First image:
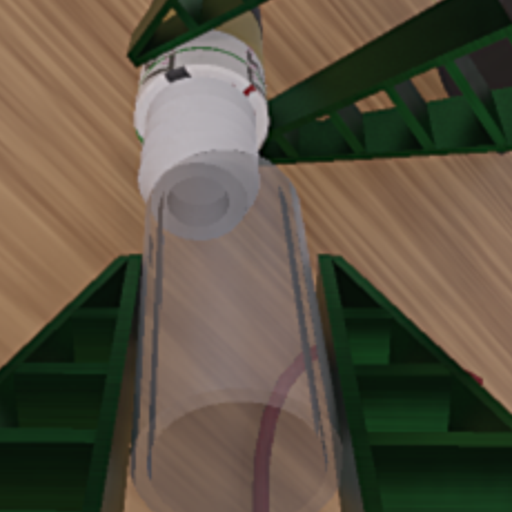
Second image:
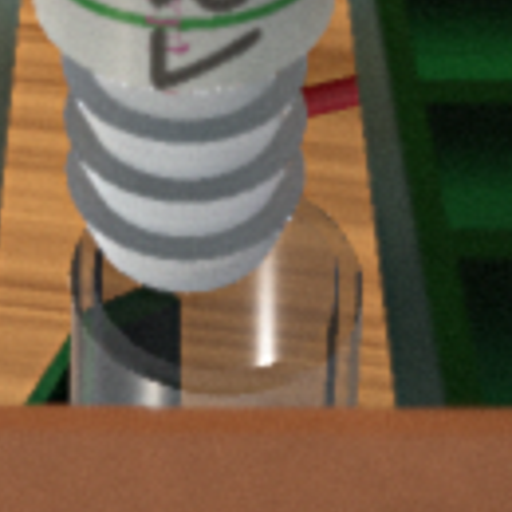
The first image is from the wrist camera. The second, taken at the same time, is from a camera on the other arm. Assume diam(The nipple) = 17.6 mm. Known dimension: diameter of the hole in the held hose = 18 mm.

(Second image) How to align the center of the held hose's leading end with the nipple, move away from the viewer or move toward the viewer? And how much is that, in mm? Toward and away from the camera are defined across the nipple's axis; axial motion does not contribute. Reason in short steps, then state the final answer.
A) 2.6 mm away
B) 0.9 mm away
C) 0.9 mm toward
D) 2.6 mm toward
The second image: leading end at (216, 270), nipple at (185, 217)
The first image: leading end at (222, 214), nipple at (198, 202)
Let g be the gap along the axis, d the offset away from the second image's camera, and s the offset to the right in the second image
s ≈ 2.2 mm
In the second image it looks 3.5 mm out along the axis: 0.72 g - 0.7 d + 0.01 s = 3.5
In the first image it looks 1.5 mm out along the axis: 0.61 g + 0.48 d + 0.63 s = 1.5
Solving: g = 2.3 mm, d = -2.6 mm
=> A

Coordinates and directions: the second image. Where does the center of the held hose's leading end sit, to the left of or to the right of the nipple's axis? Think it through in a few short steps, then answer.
Leading end at (216, 270), nipple at (185, 217)
Gap along the axis ≈ 2.3 mm
Pushed straight on, it lands at (215, 246)
Its miss has a component of 30.0 px to the right
Scale that way ≈ 13.65 px/mm
Offset = 30.0 / 13.65 = 2.2 mm
=> right

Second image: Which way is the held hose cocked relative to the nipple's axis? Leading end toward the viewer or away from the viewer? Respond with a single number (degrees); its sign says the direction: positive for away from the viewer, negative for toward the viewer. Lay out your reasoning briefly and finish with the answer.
Leading end at (216, 270)
10 mm back along its center line: (214, 381)
If it were straight, that would be at (216, 375)
The difference has a component of 6.0 px toward the viewer
At about 11.52 px/mm, that's 6.0 / 11.52 = 0.5 mm
Its tail end leans asin(0.5 / 10) = 3° that way, so its leading end points away from the viewer
=> +3
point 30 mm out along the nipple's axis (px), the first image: (192, 366)
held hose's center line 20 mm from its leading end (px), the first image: (228, 313)
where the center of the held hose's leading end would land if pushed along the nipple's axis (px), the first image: (222, 203)

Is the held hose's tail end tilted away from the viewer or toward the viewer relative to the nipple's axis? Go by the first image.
toward

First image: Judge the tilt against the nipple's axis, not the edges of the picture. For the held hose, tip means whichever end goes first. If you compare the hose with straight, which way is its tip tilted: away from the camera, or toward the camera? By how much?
Away from the camera, 3 degrees

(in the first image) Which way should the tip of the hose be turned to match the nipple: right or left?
Right
